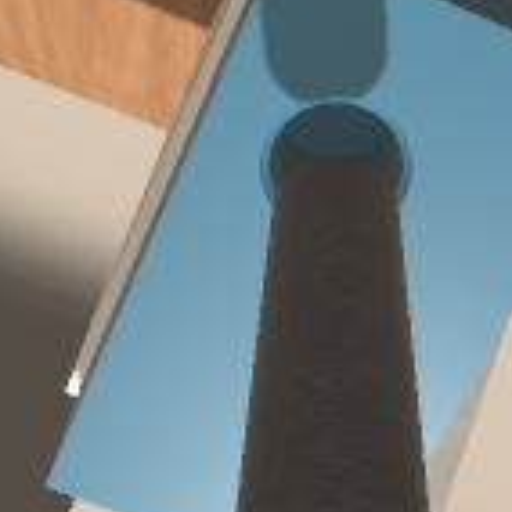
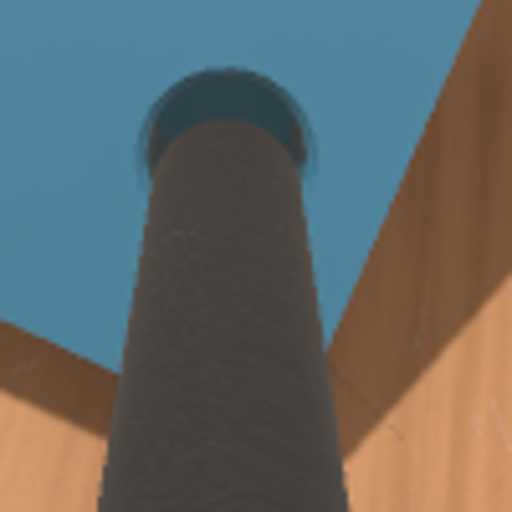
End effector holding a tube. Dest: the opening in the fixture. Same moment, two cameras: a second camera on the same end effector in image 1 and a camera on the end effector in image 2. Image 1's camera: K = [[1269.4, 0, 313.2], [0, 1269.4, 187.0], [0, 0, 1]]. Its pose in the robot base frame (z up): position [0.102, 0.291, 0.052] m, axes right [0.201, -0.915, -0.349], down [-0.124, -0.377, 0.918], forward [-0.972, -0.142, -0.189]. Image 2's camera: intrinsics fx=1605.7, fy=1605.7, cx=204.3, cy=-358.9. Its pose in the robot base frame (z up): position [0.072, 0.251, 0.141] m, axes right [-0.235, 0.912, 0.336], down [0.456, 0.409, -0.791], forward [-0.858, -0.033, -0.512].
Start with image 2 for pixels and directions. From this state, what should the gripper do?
It's lined up and straight, so push it straight in.
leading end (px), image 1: (335, 213)
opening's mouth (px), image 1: (335, 169)
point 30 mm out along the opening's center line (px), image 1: (335, 290)
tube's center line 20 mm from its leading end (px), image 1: (334, 303)
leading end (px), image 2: (226, 195)
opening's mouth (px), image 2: (226, 159)
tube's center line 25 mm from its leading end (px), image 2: (225, 295)
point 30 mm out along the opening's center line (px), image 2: (225, 265)
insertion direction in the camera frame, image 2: [0.02, 0.04, 1.00]
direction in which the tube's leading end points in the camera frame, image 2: [0.02, 0.05, 1.00]
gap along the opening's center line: 1.21 cm
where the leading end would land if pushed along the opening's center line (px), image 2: (226, 157)
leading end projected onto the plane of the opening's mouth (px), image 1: (335, 170)
